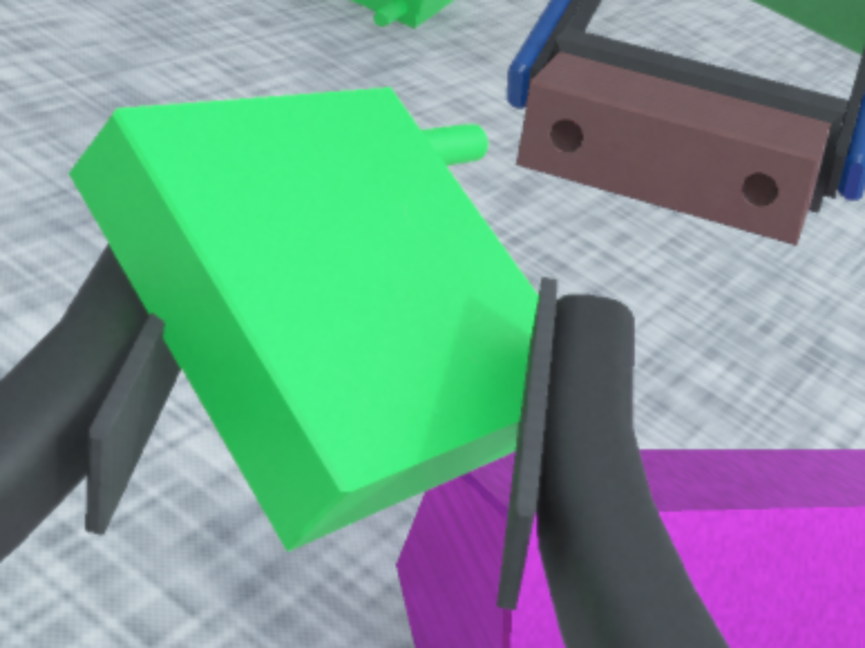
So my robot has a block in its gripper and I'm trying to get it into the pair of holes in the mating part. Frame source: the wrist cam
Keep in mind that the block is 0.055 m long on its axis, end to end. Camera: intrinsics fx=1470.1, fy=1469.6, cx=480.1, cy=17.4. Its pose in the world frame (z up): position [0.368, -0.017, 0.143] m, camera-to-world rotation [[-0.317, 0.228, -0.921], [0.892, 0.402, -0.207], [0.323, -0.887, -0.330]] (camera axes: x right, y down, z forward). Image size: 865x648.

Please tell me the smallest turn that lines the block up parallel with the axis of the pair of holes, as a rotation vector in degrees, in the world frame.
[0, 5, 20]
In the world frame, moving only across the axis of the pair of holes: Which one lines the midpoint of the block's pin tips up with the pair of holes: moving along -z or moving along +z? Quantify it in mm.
3.9 mm -z
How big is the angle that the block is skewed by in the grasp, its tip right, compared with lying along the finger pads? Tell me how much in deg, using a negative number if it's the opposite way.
32.6
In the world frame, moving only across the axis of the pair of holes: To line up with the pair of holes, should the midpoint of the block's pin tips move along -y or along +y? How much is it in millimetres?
6.4 mm +y
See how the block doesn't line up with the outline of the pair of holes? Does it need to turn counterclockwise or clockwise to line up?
counterclockwise
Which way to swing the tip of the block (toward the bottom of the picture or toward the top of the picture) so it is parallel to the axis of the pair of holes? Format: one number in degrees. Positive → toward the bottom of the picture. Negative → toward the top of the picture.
-11.5
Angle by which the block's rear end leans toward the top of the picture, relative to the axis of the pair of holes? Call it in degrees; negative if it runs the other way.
11.5
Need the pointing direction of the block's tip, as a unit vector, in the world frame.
[-0.94, 0.35, -0.07]
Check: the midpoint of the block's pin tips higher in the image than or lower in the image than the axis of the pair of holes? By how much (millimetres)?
5.8 mm higher
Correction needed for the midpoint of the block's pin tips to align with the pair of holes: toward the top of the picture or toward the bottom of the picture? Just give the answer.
Down
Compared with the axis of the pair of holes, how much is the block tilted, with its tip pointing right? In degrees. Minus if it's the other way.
17.2
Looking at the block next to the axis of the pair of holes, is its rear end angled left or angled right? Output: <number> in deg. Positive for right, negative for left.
-17.2
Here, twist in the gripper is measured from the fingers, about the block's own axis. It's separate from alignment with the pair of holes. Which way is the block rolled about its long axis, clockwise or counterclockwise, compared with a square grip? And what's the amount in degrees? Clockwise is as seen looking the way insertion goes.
35.6 degrees clockwise
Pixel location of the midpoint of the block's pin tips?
(544, 236)
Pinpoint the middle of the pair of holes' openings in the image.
(661, 162)
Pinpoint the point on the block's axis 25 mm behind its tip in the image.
(411, 268)
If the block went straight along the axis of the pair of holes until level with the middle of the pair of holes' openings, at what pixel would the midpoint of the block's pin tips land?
(630, 121)
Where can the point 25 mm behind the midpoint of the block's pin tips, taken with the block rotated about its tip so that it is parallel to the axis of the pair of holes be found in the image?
(474, 330)
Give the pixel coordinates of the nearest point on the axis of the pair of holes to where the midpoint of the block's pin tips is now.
(582, 288)
